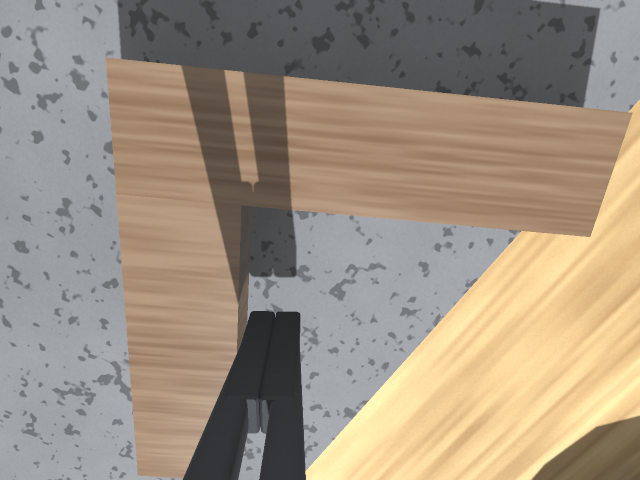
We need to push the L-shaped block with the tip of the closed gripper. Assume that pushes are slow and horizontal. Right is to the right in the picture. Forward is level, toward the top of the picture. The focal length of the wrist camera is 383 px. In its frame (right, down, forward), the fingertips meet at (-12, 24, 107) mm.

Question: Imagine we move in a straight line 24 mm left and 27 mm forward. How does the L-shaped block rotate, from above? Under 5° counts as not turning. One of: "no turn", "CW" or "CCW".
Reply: CW
